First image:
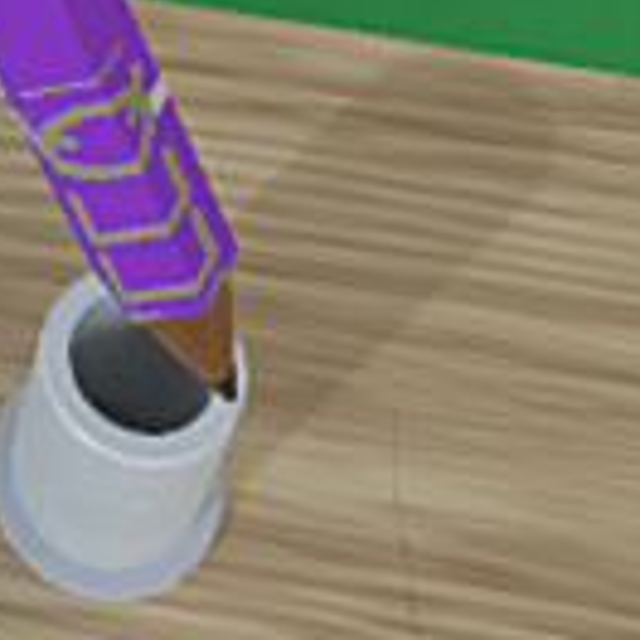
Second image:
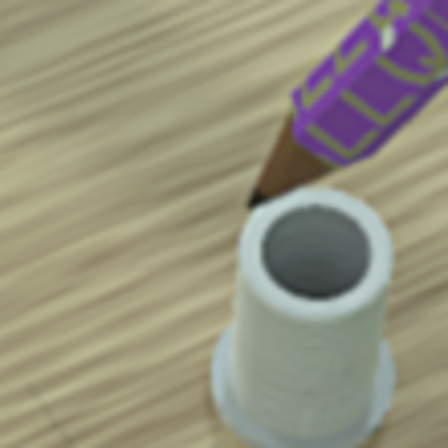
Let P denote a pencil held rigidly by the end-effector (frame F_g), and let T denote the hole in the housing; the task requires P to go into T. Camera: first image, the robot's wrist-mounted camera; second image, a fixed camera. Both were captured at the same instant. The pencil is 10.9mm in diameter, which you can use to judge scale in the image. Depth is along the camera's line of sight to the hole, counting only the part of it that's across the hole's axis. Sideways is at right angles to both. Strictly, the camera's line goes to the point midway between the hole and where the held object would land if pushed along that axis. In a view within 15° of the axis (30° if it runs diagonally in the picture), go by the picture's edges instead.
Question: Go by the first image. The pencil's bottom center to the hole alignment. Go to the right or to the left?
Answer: left
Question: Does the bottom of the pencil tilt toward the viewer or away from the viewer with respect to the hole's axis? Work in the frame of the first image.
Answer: toward
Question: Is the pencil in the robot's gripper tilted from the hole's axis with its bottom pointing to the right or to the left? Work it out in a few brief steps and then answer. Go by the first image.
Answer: Bottom at (230, 396)
30 mm back along its center line: (112, 149)
If it were straight, that would be at (299, 233)
The difference has a component of 206.3 px to the left
At about 15.3 px/mm, that's 206.3 / 15.3 = 13.5 mm
Its tail end leans asin(13.5 / 30) = 27° that way, so its bottom points to the right
Answer: right
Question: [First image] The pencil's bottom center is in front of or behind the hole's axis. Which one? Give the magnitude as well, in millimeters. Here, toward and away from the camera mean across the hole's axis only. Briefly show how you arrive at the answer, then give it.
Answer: The first image: bottom at (230, 396), hole at (143, 360)
The second image: bottom at (250, 206), hole at (316, 252)
Let g be the gap along the axis, d the offset away from the first image's camera, and s the offset to the right in the first image
s ≈ 7.0 mm
In the first image it looks 0.1 mm out along the axis: 0.38 g + 0.92 d - 0.04 s = 0.1
In the second image it looks 4.1 mm out along the axis: 0.51 g - 0.82 d - 0.26 s = 4.1
Solving: g = 7.4 mm, d = -2.6 mm
Answer: in front, 2.6 mm
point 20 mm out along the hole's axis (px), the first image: (178, 259)
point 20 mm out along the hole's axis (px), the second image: (327, 153)
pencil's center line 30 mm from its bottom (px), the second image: (397, 60)
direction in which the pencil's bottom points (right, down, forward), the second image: [-0.49, 0.44, 0.75]
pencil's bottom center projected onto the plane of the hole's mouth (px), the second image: (247, 241)
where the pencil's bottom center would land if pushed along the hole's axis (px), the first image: (216, 429)
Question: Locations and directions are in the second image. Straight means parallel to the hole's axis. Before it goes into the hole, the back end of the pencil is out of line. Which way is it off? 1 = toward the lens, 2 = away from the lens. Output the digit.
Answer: 2
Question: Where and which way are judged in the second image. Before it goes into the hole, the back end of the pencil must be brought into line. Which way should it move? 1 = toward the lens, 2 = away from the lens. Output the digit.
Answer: 1
